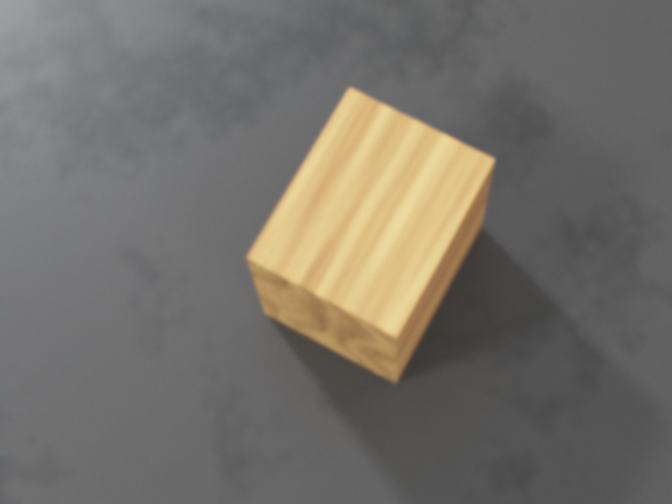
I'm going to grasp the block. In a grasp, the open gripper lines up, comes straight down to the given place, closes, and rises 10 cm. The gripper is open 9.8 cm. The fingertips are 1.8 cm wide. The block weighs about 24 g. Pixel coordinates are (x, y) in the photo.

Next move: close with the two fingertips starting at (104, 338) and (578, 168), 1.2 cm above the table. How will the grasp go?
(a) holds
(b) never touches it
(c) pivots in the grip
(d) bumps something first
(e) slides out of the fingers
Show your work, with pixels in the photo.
Way in: clear.
The fingers overlap it by 2.5 cm from their tips.
Width at the pads: 4.6 cm
Once gripped, the pads press on it head-on.
Weight: about 24 g
Center of mass: (373, 240), 0.1 cm horizontally from the middle of where it's gripped
The pads can hold that.
Answer: a
